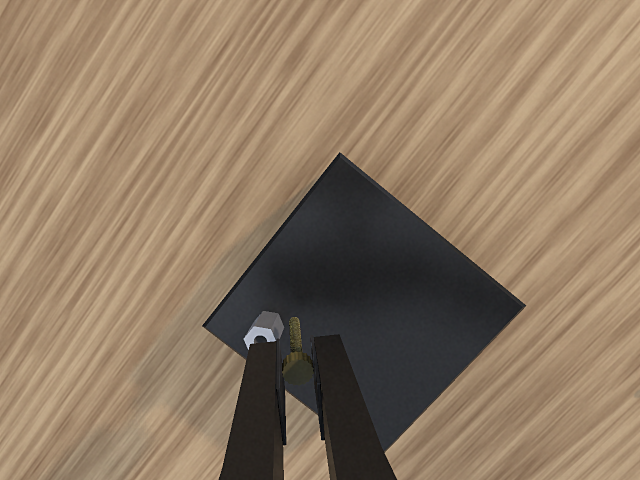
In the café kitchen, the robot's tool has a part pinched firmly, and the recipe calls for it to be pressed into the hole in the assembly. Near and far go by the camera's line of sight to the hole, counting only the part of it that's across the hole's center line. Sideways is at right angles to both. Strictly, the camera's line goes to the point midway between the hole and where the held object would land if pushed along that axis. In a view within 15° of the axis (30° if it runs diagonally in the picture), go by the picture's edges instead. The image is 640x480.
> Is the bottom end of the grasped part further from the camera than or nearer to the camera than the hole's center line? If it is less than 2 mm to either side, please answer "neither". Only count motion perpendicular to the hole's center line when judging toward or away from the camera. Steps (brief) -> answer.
Tip at (294, 321), hole at (260, 341)
Gap along the axis ≈ 0.5 mm
Pushed straight in, it lands at (294, 320)
Its miss has a component of 32.6 px nearer to the camera
Scale that way ≈ 3.33 px/mm
Offset = 32.6 / 3.33 = 9.8 mm
Final answer: Nearer
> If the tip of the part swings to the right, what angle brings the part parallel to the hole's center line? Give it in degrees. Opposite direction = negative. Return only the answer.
12
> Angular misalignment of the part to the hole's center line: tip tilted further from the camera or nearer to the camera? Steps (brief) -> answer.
Tip at (294, 321)
20 mm back along its center line: (297, 366)
If it were straight, that would be at (283, 352)
The difference has a component of 7.7 px further from the camera
At about 4.03 px/mm, that's 7.7 / 4.03 = 1.9 mm
Its tail end leans asin(1.9 / 20) = 5° that way, so its tip points nearer to the camera
Final answer: Nearer
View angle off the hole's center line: 26°
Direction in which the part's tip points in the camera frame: [-0.10, -0.33, 0.94]
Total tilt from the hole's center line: 13°
